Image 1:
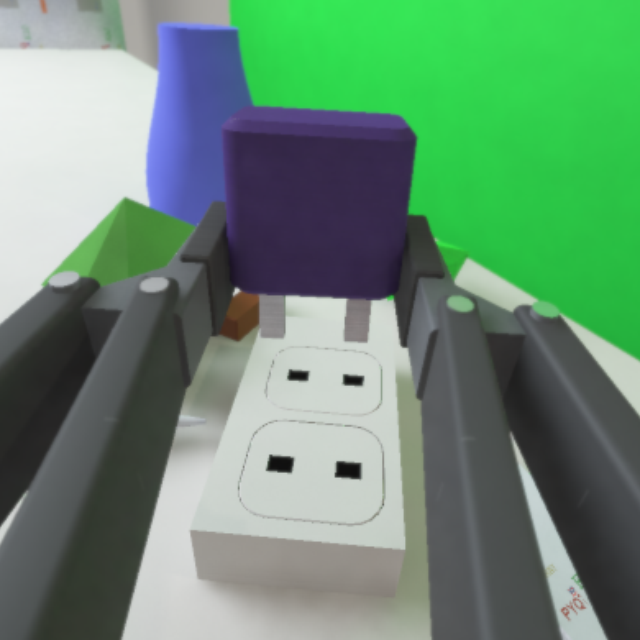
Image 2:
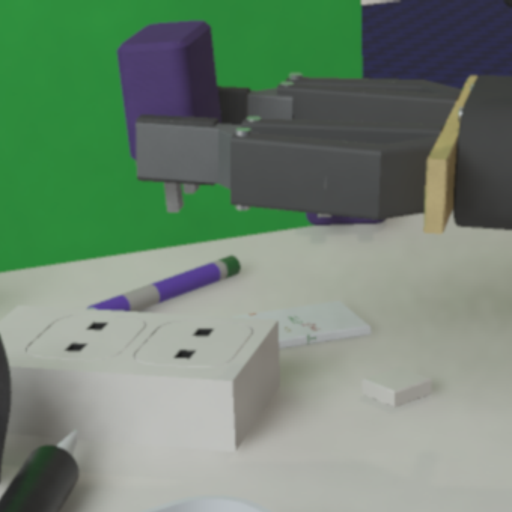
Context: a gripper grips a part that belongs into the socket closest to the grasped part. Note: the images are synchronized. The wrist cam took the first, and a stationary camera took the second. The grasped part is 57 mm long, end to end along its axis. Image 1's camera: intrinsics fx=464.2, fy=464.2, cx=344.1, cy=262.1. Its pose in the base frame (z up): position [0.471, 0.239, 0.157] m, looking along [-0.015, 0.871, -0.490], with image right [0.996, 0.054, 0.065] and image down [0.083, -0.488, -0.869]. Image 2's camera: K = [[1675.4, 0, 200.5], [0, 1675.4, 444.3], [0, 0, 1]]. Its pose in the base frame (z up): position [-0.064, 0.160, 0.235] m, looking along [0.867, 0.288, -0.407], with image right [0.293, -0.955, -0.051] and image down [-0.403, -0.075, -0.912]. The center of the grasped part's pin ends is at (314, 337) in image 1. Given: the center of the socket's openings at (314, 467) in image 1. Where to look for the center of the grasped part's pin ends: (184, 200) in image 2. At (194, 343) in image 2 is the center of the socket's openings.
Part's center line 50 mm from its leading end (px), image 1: (320, 148)
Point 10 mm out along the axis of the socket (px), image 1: (315, 446)
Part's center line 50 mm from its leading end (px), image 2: (166, 53)
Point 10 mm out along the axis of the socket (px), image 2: (192, 316)
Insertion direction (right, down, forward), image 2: [0.05, 0.91, 0.41]
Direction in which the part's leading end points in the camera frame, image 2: [0.11, 0.91, 0.40]
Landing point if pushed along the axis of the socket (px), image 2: (192, 344)
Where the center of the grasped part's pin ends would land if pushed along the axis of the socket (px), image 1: (308, 466)
